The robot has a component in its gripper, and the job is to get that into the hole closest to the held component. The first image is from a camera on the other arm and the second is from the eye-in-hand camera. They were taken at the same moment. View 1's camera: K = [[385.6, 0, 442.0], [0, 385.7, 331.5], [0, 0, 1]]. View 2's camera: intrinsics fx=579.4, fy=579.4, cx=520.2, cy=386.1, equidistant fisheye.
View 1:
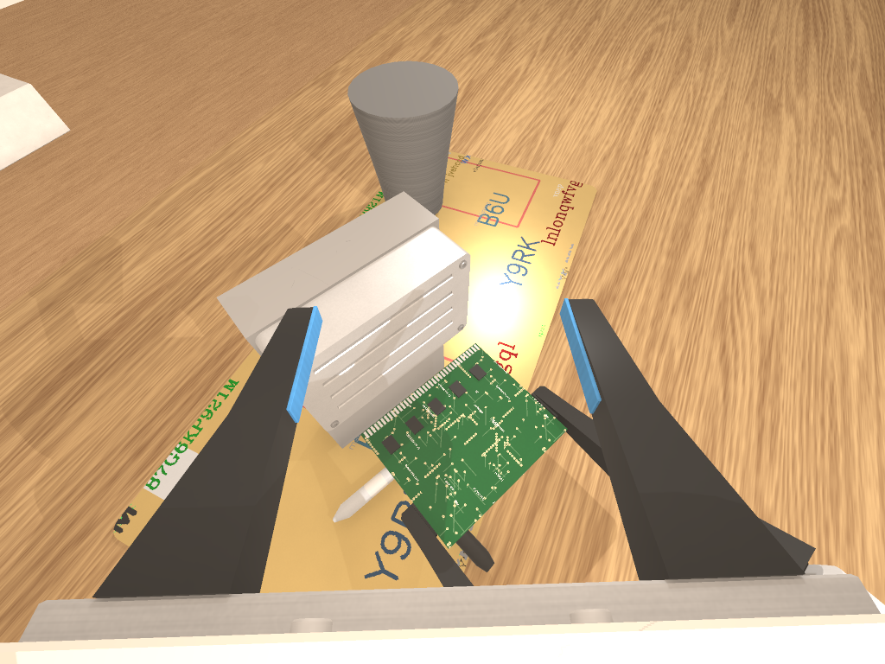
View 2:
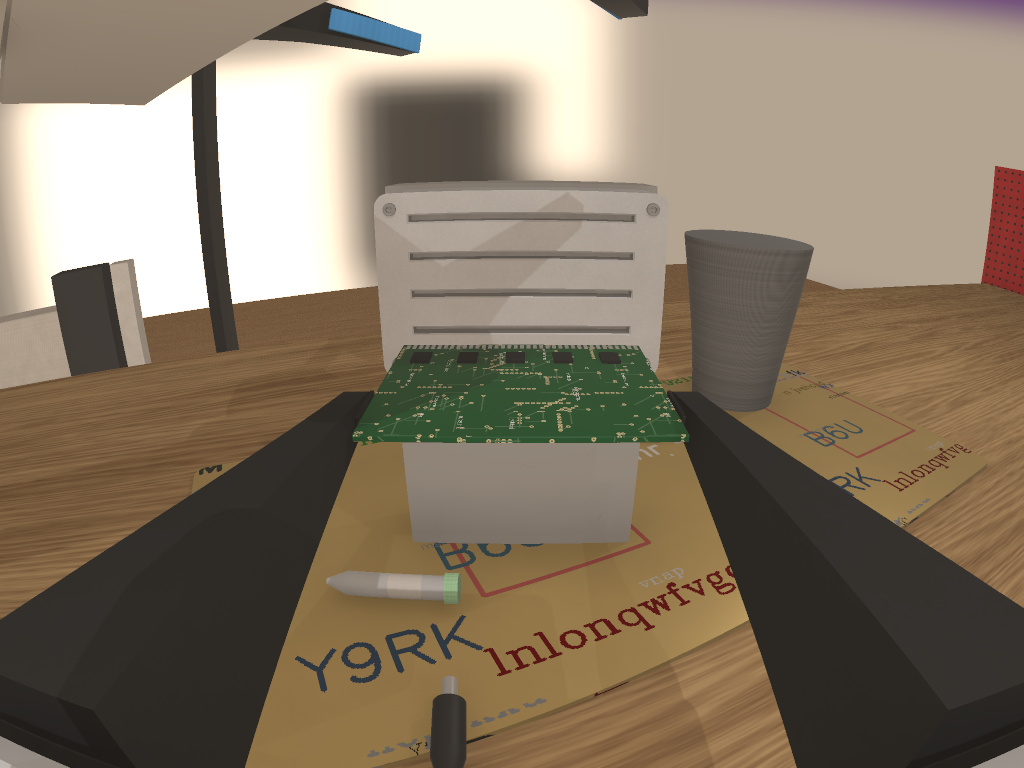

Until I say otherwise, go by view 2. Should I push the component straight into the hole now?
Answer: Yes. It's lined up and straight, so guide it straight in.
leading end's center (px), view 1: (421, 386)
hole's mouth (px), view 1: (399, 361)
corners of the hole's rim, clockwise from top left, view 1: (339, 405), (451, 321), (451, 323), (340, 406)
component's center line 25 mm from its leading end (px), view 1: (454, 422)
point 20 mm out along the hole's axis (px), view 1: (423, 387)
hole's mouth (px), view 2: (521, 330)
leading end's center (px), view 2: (521, 346)
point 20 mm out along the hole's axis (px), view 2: (521, 348)
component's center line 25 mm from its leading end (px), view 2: (520, 375)
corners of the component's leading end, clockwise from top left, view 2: (408, 344), (633, 345), (633, 349), (409, 349)
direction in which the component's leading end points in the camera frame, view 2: [0.00, -0.38, 0.92]
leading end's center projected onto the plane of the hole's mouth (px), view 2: (521, 330)
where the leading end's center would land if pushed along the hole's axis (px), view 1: (399, 361)
